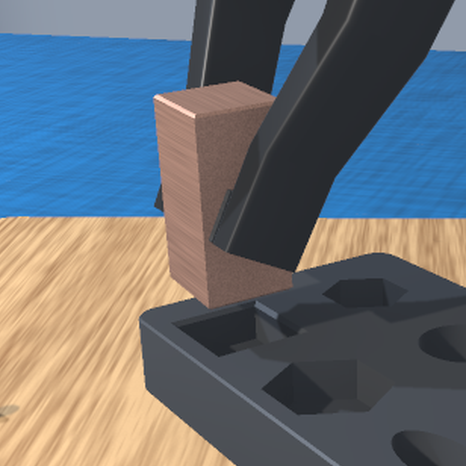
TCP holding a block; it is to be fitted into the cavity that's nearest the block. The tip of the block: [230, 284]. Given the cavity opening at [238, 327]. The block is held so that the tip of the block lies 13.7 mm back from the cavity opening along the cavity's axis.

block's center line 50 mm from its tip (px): [219, 120]
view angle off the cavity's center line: 67°
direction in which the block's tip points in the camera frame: [0.03, 0.88, 0.47]
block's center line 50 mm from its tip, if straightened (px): [221, 118]
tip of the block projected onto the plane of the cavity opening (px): [233, 326]
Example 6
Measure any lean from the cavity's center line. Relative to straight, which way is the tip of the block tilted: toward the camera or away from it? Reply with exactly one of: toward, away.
away
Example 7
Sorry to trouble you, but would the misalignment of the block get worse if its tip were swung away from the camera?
Yes
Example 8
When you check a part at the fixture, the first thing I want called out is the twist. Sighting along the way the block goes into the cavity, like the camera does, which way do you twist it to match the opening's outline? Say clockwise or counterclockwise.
counterclockwise
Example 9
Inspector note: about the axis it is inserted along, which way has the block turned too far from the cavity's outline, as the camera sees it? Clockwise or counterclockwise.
clockwise
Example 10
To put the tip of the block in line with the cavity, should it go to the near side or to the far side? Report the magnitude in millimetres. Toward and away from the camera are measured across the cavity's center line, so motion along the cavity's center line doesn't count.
near side, 1.0 mm
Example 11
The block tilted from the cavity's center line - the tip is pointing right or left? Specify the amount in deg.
0°
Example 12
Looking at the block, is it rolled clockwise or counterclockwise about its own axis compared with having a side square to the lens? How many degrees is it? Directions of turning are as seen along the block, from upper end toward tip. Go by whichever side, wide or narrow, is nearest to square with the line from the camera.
counterclockwise, 25°
